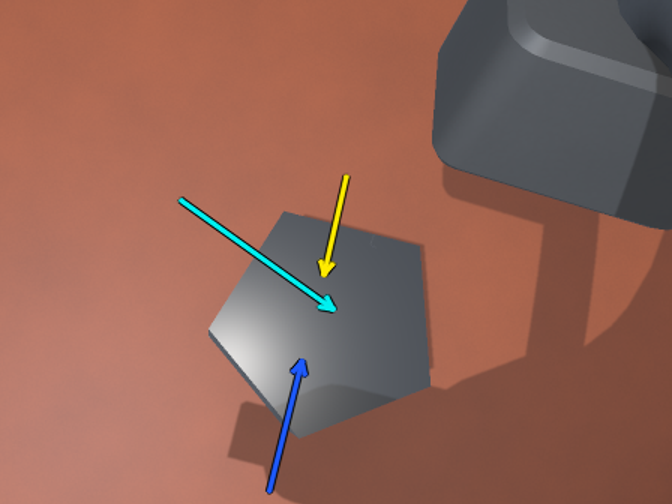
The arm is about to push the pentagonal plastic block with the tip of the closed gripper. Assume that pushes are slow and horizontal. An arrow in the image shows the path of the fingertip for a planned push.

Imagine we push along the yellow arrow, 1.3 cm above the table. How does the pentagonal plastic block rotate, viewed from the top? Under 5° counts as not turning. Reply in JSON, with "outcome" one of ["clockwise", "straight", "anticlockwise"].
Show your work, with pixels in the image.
The push goes from [346, 176] to [324, 274].
In the image, it goes mostly down.
The center of mass is at [317, 326].
The push's line passes through the center of mass.
Pushing down, through the center of mass, slides it with almost no turn.
Answer: {"outcome": "straight"}
